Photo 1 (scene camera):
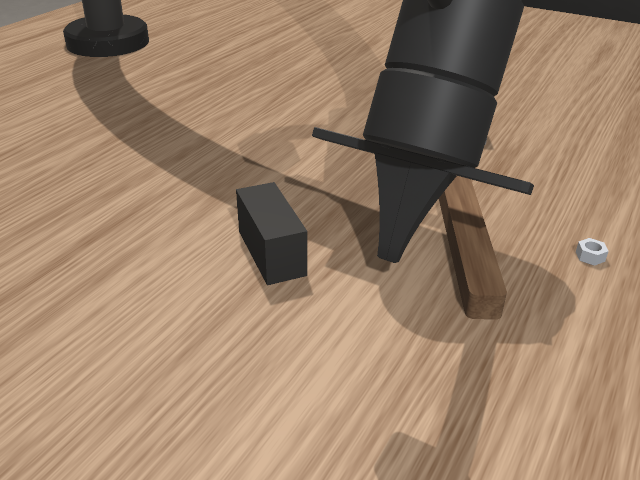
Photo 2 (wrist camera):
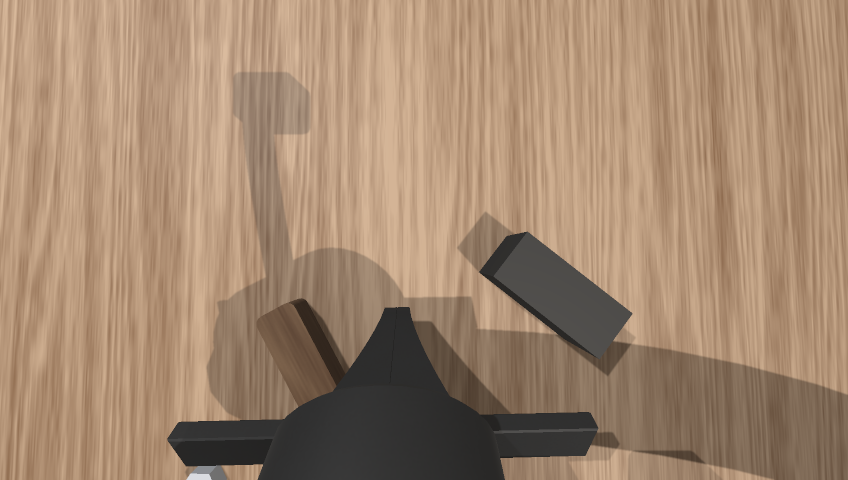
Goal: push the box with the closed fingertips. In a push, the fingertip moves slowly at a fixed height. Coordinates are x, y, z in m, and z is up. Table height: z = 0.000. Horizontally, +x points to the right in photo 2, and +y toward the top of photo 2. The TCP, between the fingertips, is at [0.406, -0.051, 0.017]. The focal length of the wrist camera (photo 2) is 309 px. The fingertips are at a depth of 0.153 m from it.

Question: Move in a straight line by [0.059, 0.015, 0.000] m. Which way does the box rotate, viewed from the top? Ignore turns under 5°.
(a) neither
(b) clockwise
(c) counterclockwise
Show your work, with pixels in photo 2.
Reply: The push goes from [397, 310] to [515, 280].
In photo 2, it goes mostly right.
The center of mass is at [547, 290].
The push's line passes above the center of mass.
Pushing right, above the center of mass, turns it clockwise.
Answer: b

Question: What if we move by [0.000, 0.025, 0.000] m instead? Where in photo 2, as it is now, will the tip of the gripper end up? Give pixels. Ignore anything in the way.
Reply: [397, 260]
